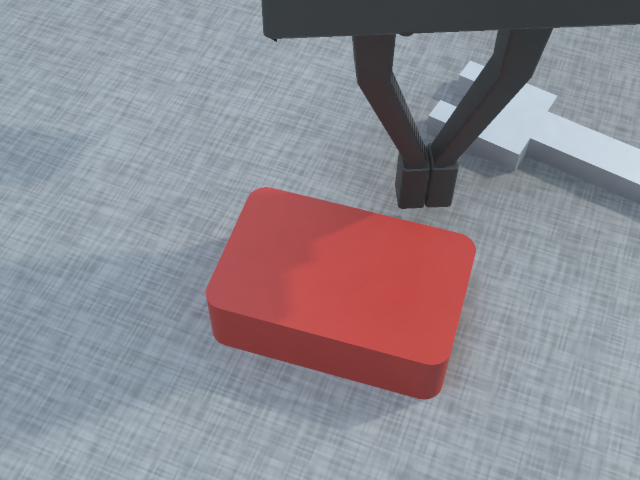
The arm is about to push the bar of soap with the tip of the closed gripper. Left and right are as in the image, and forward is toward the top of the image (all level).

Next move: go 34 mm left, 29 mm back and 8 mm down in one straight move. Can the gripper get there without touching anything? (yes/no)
no
